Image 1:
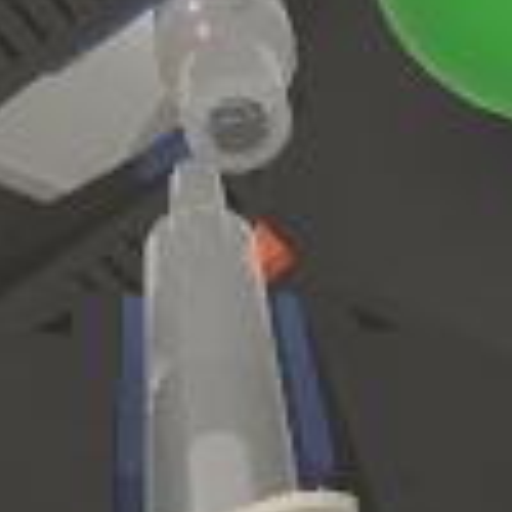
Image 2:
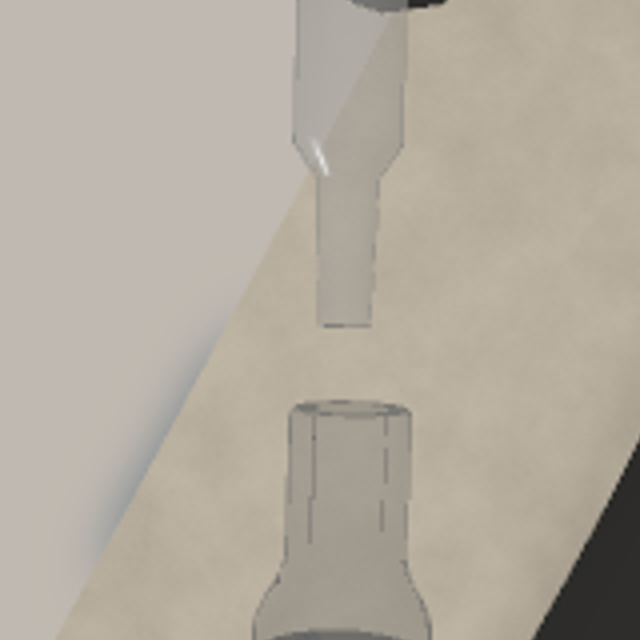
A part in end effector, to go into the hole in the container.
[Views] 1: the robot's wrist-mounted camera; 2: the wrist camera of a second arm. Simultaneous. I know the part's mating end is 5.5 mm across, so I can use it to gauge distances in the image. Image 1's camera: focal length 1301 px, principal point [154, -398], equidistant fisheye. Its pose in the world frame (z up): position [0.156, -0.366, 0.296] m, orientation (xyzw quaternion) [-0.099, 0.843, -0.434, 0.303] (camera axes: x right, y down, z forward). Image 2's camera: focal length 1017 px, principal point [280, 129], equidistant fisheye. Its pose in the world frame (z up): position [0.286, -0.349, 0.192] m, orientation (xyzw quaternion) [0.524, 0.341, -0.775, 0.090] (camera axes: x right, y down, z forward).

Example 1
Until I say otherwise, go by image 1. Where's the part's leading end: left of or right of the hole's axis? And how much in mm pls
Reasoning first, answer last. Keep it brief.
Tip at [195, 177], hole at [237, 125]
Gap along the axis ≈ 7.8 mm
Pushed straight in, it lands at [192, 145]
Its miss has a component of 47.6 px left
Scale that way ≈ 9.8 px/mm
Offset = 47.6 / 9.8 = 4.9 mm
Final answer: 4.9 mm left
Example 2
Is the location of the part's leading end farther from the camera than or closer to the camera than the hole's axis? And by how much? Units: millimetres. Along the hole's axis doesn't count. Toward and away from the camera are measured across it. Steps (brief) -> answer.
Image 1: tip at [195, 177], hole at [237, 125]
Image 2: tip at [344, 326], hole at [350, 408]
Let g be the gap along the axis, d the offset away from image 1's camera, and s the offset to the right in image 1
s ≈ -4.9 mm
In image 1 it looks 4.4 mm out along the axis: 0.4 g + 0.92 d + 0.04 s = 4.4
In image 2 it looks 7.0 mm out along the axis: 0.99 g - 0.06 d + 0.13 s = 7.0
Solving: g = 7.8 mm, d = 1.6 mm
Final answer: 1.6 mm farther
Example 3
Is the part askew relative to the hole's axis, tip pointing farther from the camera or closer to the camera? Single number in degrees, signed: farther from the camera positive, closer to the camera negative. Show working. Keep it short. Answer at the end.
If it were straight, the part would be seen about 26° from end-on
It's seen about 26° from end-on
Its back end leans 26 - 26 = 0°
Final answer: 0
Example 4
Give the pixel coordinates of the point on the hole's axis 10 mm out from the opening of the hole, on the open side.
[245, 165]
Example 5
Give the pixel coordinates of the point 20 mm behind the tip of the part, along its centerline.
[203, 277]
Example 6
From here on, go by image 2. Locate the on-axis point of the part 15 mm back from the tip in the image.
[348, 151]
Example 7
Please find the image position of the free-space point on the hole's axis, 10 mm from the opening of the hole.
[354, 298]
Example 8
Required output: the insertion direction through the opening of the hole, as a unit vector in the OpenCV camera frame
[-0.03, 0.99, -0.13]
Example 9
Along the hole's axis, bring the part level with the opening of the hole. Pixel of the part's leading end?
[341, 416]
